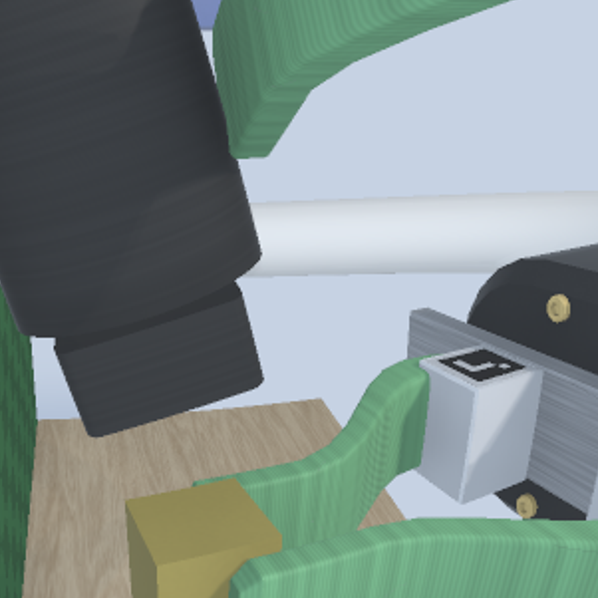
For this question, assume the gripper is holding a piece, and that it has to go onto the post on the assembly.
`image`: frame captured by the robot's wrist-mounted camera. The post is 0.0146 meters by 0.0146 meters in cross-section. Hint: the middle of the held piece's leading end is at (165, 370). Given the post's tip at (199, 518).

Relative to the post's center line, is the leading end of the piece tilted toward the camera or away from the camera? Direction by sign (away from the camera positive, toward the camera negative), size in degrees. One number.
9
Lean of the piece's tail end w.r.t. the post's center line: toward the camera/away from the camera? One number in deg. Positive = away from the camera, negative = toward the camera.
-9
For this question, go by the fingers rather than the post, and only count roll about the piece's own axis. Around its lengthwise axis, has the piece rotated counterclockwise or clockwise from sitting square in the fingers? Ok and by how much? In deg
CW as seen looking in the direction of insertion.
0°
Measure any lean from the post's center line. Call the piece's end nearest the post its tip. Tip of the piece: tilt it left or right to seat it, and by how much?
Left by 12°
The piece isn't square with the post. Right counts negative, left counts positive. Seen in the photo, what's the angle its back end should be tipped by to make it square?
-12°
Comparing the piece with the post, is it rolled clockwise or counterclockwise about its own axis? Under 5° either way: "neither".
Clockwise
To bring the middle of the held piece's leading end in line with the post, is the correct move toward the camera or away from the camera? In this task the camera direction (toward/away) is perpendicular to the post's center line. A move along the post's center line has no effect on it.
Toward
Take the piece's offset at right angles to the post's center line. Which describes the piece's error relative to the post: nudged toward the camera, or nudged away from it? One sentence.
It's nudged away from the camera.
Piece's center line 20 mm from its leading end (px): (117, 223)
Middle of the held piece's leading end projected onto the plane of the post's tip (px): (170, 480)
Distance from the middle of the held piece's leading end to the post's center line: 10.0 mm
